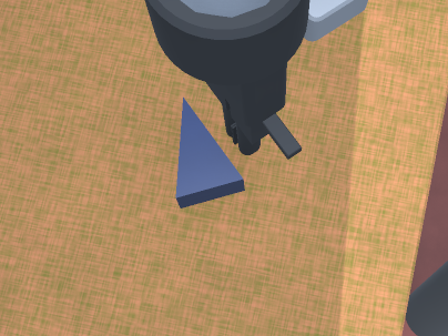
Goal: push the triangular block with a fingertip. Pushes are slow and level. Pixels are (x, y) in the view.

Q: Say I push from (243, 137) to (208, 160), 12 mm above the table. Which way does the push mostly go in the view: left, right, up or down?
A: left

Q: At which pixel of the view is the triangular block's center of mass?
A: (202, 163)

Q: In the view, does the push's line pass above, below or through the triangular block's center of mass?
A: Through it

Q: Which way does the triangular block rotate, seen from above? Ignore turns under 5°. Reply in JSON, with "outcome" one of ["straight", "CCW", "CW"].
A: {"outcome": "straight"}
